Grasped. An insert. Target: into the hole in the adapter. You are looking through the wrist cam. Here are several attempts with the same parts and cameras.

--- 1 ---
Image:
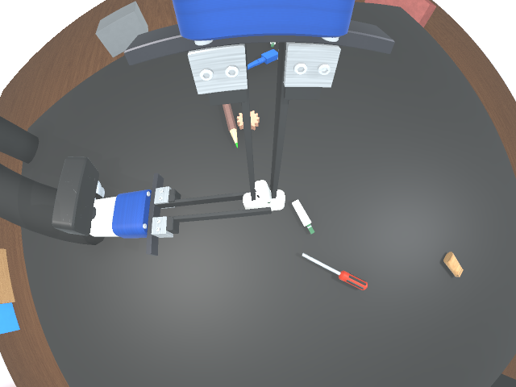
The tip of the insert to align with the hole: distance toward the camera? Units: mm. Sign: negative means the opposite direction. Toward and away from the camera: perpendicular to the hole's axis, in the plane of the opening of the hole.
-8.6
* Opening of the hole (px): (259, 196)
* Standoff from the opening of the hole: 5.8 mm

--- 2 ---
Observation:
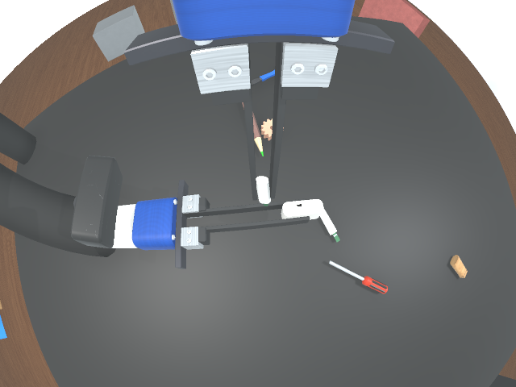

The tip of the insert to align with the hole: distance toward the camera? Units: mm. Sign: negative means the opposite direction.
-10.3
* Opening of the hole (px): (299, 205)
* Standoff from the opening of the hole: 8.3 mm

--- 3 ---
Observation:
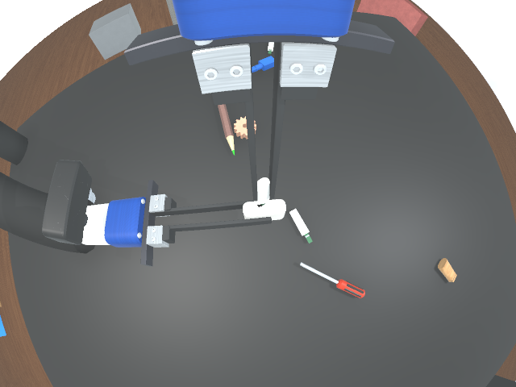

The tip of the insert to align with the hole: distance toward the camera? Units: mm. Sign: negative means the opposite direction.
-0.3
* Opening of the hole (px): (260, 205)
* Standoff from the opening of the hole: 5.0 mm

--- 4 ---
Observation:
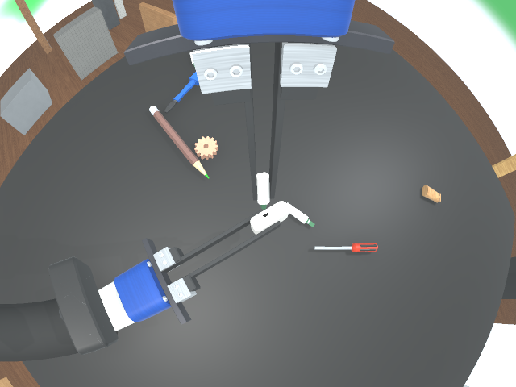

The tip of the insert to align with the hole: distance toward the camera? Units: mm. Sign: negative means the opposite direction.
2.4
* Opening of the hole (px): (265, 215)

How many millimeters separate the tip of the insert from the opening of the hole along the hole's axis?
Unclear at this size: roughly 0 to 13 mm. A closer look would settle it.

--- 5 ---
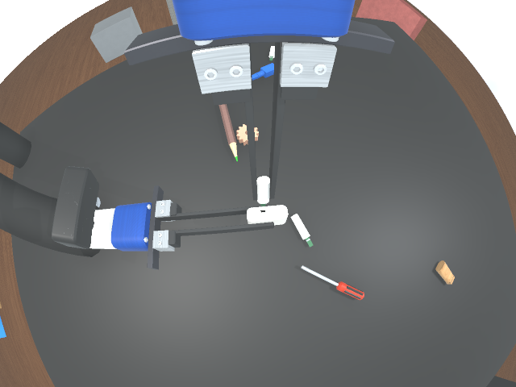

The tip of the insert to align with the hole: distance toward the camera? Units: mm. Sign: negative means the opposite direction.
0.0
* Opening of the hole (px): (263, 211)
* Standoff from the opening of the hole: 14.1 mm

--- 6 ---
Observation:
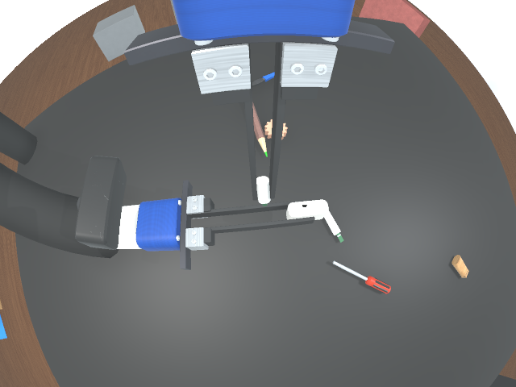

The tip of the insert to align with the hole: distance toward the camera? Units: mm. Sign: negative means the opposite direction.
-12.0
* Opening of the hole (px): (304, 206)
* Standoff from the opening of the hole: 8.3 mm

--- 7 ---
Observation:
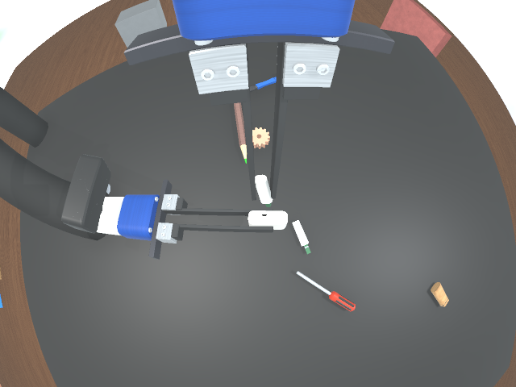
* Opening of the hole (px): (264, 215)

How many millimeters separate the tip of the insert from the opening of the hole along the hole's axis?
Unclear at this size: roughly 5 to 25 mm. A closer look would settle it.

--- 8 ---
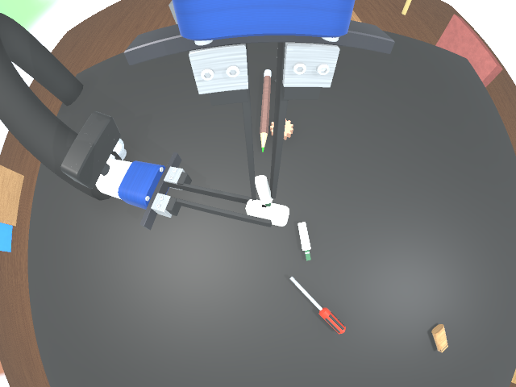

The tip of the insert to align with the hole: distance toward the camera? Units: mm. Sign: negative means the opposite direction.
-0.9
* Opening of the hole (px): (264, 206)
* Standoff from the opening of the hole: 3.0 mm
